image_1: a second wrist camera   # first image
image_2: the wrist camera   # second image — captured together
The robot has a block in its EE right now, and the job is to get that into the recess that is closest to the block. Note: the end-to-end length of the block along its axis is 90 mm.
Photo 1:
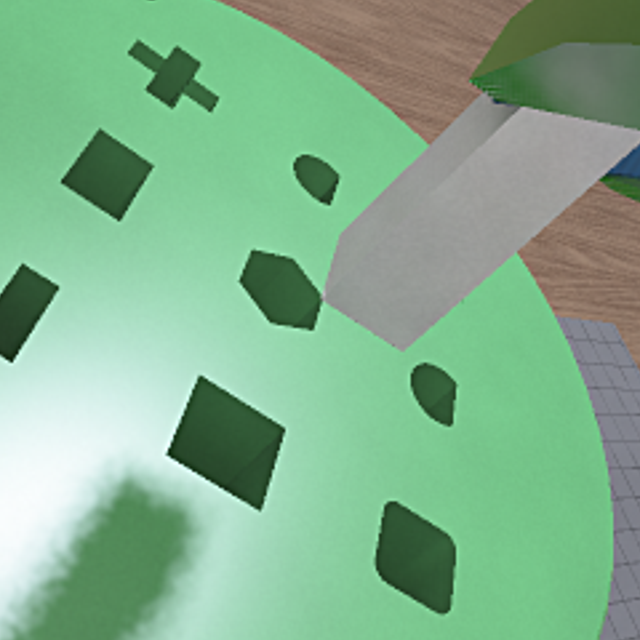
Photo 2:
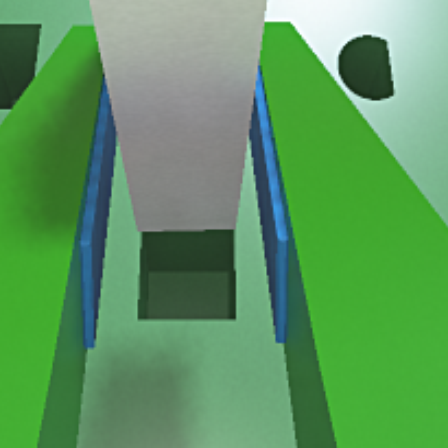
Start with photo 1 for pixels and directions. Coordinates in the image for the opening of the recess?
(229, 441)

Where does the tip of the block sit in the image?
(369, 292)

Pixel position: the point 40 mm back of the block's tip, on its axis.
(553, 120)

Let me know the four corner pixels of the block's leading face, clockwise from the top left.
(339, 234), (414, 285), (402, 353), (319, 300)

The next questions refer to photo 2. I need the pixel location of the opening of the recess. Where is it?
(187, 266)

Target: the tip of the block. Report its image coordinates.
(185, 179)

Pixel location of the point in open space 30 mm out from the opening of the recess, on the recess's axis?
(187, 213)

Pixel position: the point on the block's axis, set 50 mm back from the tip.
(181, 46)

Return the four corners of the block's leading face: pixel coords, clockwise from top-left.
(139, 131), (231, 129), (235, 229), (137, 232)

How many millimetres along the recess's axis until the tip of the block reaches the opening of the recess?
34.6 mm

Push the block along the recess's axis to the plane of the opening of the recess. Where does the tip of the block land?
(186, 244)

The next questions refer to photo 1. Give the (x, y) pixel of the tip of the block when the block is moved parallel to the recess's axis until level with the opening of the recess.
(234, 423)

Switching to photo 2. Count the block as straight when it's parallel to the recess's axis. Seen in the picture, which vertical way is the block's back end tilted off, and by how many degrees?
Down, 3.0°

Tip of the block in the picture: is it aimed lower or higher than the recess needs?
higher

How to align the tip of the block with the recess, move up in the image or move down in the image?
Down

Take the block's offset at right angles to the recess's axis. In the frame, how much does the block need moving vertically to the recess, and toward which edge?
3.5 mm, toward the bottom edge

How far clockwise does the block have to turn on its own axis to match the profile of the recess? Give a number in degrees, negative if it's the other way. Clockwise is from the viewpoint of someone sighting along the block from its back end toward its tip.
1.5

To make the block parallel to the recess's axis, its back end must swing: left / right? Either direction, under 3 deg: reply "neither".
neither

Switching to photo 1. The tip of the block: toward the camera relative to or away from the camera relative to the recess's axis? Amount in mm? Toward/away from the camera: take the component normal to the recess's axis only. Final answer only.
Away, 3.2 mm

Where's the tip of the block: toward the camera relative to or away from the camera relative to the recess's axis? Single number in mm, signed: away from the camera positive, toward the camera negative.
3.2

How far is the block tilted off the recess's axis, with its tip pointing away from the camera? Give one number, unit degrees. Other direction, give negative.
2.9

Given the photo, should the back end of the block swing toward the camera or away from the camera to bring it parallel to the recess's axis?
Away
